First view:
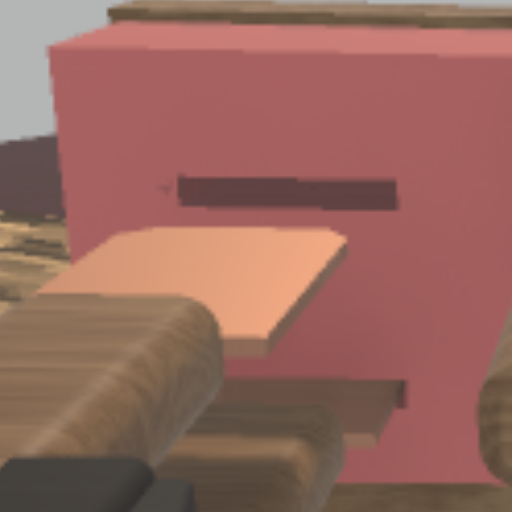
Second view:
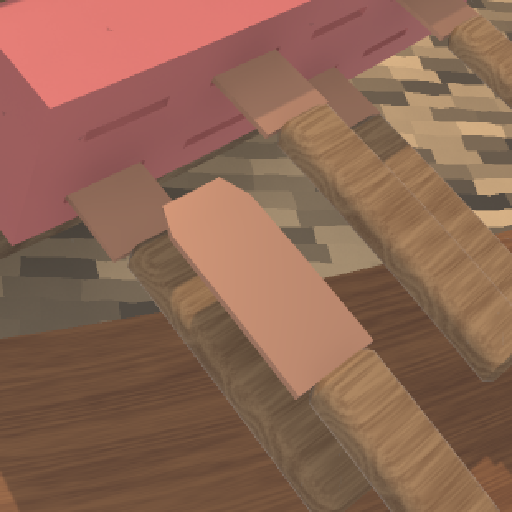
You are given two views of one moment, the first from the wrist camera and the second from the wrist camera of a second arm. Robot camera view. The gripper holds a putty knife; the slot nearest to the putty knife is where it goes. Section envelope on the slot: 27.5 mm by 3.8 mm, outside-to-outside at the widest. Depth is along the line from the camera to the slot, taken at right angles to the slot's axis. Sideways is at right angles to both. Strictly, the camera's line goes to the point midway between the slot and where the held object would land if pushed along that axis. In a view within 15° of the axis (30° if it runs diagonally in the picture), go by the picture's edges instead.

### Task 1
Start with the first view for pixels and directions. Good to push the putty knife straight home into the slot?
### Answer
Yes. It's lined up and straight, so push it straight in.
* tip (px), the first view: (246, 231)
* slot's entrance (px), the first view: (288, 193)
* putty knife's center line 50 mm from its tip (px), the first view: (136, 332)
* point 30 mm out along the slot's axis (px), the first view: (239, 238)
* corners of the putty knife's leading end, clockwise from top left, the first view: (164, 226), (328, 229), (328, 236), (164, 234)
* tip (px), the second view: (191, 192)
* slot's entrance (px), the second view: (128, 118)
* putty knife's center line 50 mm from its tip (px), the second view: (322, 352)
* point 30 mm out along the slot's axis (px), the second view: (201, 205)
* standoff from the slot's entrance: 25.9 mm
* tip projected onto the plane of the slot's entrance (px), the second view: (128, 118)
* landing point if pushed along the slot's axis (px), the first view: (288, 193)
